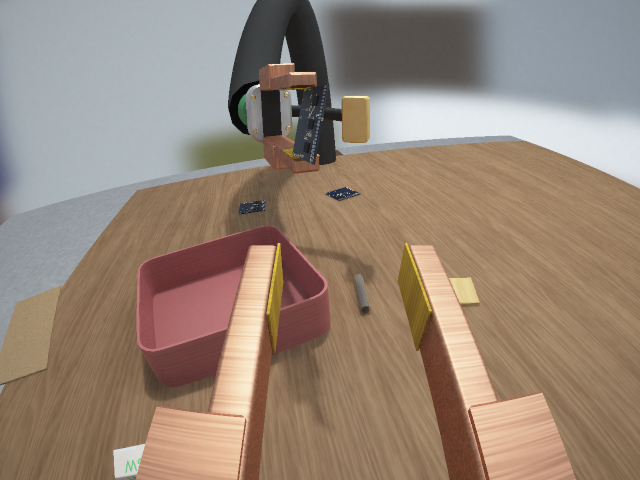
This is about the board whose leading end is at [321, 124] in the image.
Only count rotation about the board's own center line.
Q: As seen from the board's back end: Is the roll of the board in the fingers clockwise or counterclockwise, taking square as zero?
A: counterclockwise
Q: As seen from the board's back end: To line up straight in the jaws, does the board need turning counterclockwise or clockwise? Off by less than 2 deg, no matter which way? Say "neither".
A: clockwise
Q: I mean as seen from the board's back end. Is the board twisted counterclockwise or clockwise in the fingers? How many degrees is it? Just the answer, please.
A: counterclockwise, 14 deg
